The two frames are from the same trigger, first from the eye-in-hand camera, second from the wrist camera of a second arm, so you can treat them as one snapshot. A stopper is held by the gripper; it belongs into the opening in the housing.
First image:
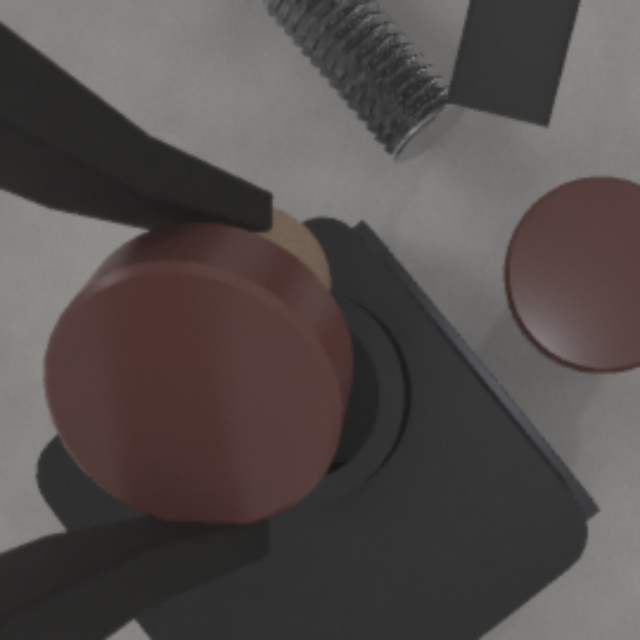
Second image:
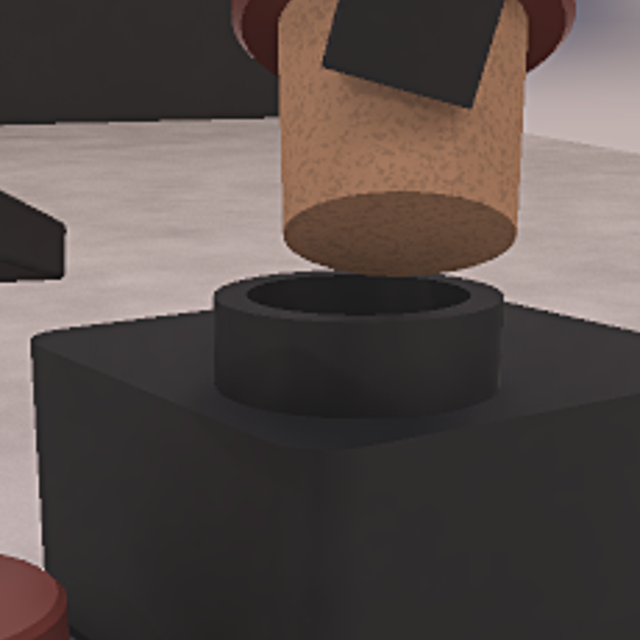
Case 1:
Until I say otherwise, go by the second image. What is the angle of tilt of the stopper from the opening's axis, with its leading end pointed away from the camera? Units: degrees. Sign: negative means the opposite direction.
-29
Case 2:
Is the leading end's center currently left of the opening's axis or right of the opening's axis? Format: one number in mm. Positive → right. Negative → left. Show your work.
Leading end at (399, 237), opening at (358, 293)
Gap along the axis ≈ 9.3 mm
Pushed straight in, it lands at (397, 323)
Its miss has a component of 39.6 px right
Scale that way ≈ 8.84 px/mm
Offset = 39.6 / 8.84 = 4.5 mm
=> 4.5
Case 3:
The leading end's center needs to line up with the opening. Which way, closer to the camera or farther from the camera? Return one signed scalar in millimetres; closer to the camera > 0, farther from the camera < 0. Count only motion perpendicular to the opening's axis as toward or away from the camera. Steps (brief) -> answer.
Leading end at (399, 237), opening at (358, 293)
Gap along the axis ≈ 9.3 mm
Pushed straight in, it lands at (397, 323)
Its miss has a component of 29.7 px closer to the camera
Scale that way ≈ 1.68 px/mm
Offset = 29.7 / 1.68 = 17.7 mm
=> -17.7
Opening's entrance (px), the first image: (294, 395)
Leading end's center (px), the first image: (248, 278)
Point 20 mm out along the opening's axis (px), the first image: (265, 398)
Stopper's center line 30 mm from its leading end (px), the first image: (200, 377)
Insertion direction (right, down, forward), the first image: [0.09, 0.00, 1.00]
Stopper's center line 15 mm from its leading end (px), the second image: (400, 105)
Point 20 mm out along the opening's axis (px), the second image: (360, 120)
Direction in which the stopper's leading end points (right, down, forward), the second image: [-0.03, 0.98, -0.18]
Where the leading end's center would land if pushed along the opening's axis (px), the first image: (263, 284)
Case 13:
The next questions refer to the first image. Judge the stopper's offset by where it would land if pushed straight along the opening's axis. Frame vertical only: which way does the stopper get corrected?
Toward the bottom
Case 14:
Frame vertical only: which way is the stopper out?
Toward the top
